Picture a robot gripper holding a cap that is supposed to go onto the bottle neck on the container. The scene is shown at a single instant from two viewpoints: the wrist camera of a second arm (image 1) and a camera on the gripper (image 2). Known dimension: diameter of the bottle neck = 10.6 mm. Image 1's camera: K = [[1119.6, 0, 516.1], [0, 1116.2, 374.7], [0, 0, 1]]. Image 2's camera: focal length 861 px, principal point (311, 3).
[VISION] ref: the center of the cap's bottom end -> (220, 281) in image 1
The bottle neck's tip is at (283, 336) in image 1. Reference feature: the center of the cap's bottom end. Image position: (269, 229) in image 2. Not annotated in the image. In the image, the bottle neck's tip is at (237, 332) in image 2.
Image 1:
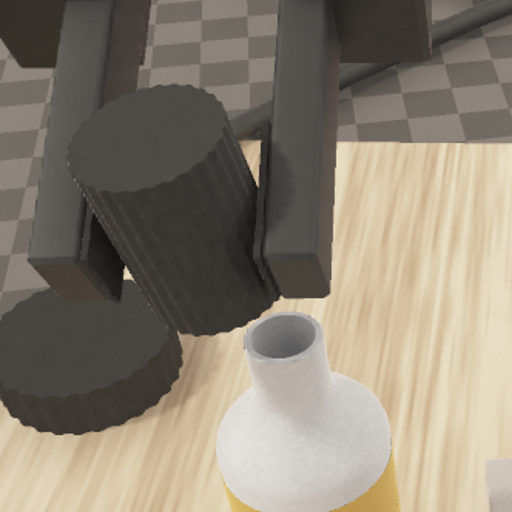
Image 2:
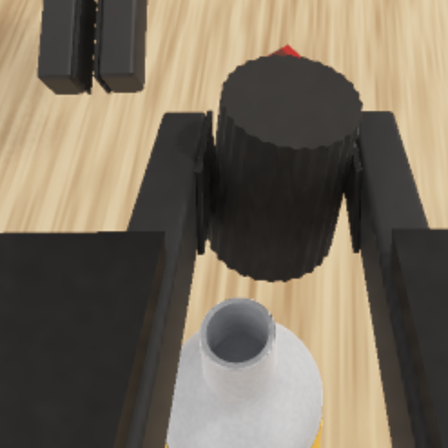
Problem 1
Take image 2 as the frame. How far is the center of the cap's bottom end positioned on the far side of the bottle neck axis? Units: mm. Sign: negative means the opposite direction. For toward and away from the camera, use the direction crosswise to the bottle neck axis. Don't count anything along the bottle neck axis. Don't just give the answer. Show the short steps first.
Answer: Image 2: leading end at (269, 229), bottle neck at (237, 332)
Image 1: leading end at (220, 281), bottle neck at (283, 336)
Let g be the gap along the axis, d the offset away from image 2's camera, and s the offset to the right in image 2
s ≈ 4.8 mm
In image 2 it looks 12.2 mm out along the axis: 0.46 g + 0.89 d - 0.04 s = 12.2
In image 1 it looks 7.8 mm out along the axis: 0.76 g - 0.64 d + 0.13 s = 7.8
Solving: g = 14.7 mm, d = 6.3 mm
Final answer: 6.3

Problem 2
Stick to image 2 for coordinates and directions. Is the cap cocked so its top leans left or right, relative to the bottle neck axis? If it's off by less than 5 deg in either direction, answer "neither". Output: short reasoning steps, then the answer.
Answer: Leading end at (269, 229)
20 mm back along its center line: (289, 115)
If it were straight, that would be at (268, 131)
The difference has a component of 23.0 px right
At about 8.44 px/mm, that's 23.0 / 8.44 = 2.7 mm
Its top leans asin(2.7 / 20) = 8° that way, so its leading end points left
Final answer: right

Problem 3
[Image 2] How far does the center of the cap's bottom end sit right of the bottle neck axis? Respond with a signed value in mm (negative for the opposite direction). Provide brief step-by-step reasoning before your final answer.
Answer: Leading end at (269, 229), bottle neck at (237, 332)
Gap along the axis ≈ 14.8 mm
Pushed straight on, it lands at (270, 288)
Its miss has a component of 34.0 px right
Scale that way ≈ 7.11 px/mm
Offset = 34.0 / 7.11 = 4.8 mm
Final answer: 4.8

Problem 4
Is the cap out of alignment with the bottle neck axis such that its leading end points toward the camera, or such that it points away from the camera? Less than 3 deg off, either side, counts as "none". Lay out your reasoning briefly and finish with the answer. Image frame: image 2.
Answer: Leading end at (269, 229)
20 mm back along its center line: (289, 115)
If it were straight, that would be at (268, 131)
The difference has a component of 17.4 px away from the camera
At about 6.53 px/mm, that's 17.4 / 6.53 = 2.7 mm
Its top leans asin(2.7 / 20) = 8° that way, so its leading end points toward the camera
Final answer: toward
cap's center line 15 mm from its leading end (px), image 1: (173, 189)
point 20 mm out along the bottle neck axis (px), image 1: (257, 213)
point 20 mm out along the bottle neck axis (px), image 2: (232, 251)
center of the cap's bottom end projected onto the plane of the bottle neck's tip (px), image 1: (242, 370)

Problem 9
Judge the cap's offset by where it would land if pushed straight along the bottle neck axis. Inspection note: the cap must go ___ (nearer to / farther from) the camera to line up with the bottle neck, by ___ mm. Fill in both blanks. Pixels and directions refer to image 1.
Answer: Farther from, 5.1 mm

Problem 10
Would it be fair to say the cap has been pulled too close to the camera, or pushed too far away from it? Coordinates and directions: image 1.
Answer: pulled

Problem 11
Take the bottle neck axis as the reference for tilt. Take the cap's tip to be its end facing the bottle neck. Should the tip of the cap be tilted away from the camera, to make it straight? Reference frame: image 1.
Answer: No

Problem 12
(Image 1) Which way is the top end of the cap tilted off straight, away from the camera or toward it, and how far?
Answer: Toward the camera, 6 degrees
